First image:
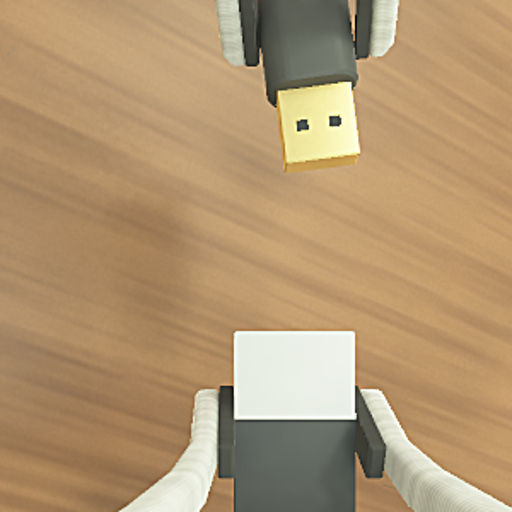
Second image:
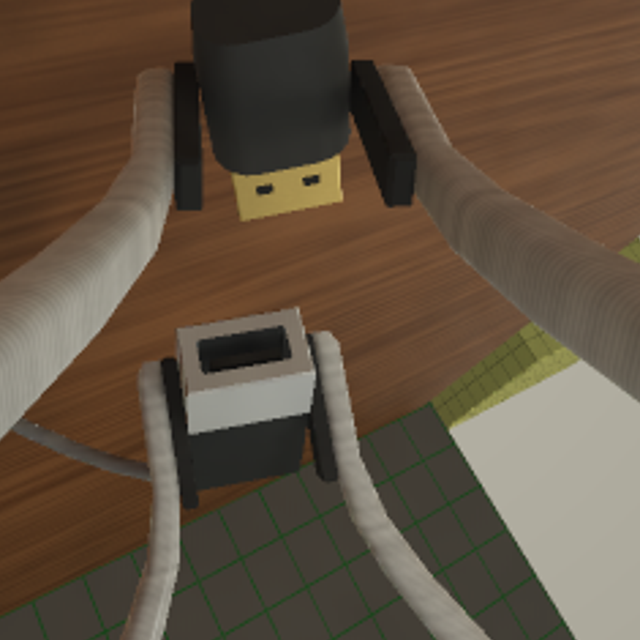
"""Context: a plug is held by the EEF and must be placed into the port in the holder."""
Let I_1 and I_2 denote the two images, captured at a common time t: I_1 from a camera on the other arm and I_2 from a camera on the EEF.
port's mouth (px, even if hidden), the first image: (291, 335)
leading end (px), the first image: (321, 163)
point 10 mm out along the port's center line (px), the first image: (290, 272)
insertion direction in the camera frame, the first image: [0.00, 1.00, -0.04]
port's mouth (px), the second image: (244, 349)
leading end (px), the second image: (287, 196)
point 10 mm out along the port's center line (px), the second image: (245, 314)
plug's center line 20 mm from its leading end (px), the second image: (274, 88)
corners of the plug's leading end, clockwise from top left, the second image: (233, 190), (333, 170), (342, 202), (240, 222)
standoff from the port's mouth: 29 mm
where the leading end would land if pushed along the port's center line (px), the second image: (276, 315)
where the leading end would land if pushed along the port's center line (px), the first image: (322, 339)
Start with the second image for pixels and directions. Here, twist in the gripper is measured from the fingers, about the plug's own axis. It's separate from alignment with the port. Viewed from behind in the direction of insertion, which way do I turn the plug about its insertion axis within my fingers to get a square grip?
Clockwise
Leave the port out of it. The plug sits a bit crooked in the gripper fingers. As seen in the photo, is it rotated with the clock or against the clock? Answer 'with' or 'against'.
against
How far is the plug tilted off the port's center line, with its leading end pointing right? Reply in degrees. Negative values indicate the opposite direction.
6.5
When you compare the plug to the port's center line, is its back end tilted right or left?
left
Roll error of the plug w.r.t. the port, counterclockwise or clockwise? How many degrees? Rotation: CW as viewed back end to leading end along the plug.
1.8° clockwise
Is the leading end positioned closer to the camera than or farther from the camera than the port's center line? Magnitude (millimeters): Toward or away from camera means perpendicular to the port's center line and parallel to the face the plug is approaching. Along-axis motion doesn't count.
6 mm farther
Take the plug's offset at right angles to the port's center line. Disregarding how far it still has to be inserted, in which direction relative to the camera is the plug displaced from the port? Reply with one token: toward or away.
away
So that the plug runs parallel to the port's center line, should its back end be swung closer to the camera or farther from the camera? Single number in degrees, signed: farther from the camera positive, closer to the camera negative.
2.1
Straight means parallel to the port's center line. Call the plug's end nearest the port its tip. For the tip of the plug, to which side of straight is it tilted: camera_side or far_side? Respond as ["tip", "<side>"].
["tip", "far_side"]
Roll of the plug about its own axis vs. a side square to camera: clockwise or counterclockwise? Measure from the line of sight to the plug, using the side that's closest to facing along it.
counterclockwise
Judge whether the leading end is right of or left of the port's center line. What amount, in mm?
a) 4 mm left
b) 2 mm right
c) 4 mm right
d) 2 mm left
c
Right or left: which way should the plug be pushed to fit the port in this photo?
It should be pushed to the left.
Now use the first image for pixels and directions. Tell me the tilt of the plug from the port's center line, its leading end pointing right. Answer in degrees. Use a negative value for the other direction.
6.8
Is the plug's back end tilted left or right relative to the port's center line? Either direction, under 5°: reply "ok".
left
